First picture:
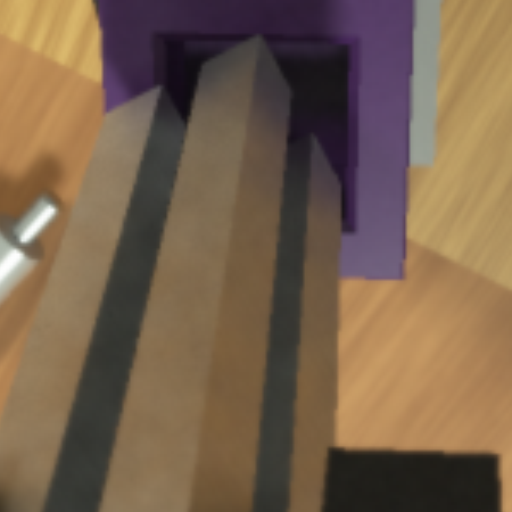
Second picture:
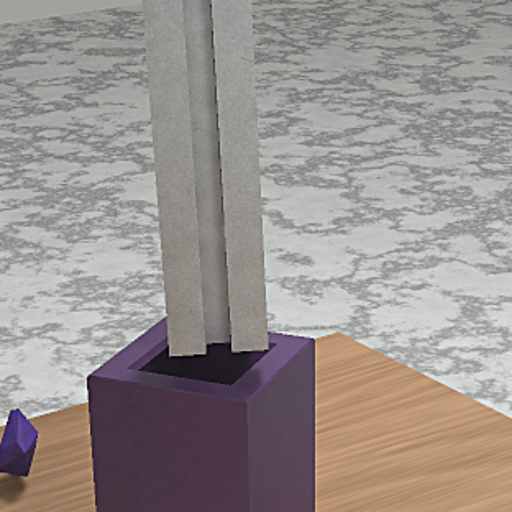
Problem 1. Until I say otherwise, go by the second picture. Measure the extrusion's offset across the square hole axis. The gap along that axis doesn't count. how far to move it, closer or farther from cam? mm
farther, 1.4 mm
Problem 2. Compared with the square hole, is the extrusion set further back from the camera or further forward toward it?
Further forward
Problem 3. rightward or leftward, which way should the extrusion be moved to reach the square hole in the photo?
leftward
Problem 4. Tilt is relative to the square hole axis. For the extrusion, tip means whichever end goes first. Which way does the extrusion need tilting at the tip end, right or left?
Left
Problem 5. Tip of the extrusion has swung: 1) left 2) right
2
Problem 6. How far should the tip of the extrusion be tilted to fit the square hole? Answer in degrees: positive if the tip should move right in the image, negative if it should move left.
-2°
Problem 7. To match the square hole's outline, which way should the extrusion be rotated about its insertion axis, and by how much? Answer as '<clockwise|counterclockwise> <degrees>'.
clockwise 28
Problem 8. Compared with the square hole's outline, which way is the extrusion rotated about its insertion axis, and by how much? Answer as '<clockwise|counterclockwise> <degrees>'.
counterclockwise 28
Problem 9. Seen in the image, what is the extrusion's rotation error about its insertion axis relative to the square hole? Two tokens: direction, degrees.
anticlockwise 28
